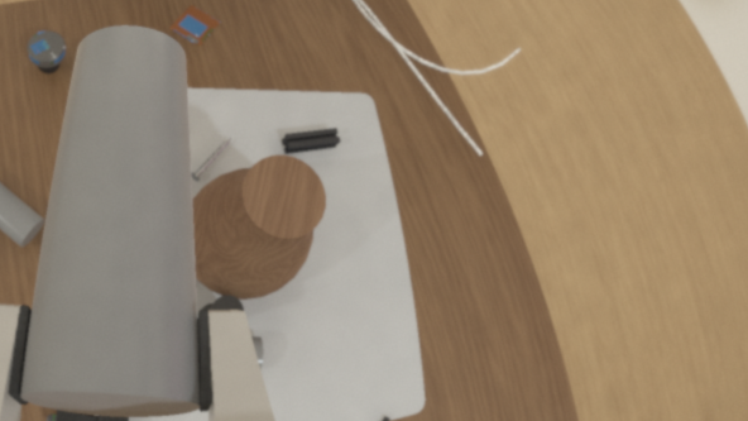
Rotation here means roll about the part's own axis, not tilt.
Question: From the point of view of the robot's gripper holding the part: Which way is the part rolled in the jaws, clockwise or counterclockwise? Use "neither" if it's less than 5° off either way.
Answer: Clockwise
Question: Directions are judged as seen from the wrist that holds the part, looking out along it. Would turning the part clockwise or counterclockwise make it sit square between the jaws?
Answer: Counterclockwise
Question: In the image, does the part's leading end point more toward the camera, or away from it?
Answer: Away
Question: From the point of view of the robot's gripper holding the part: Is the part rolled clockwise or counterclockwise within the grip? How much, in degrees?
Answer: Clockwise, 6°
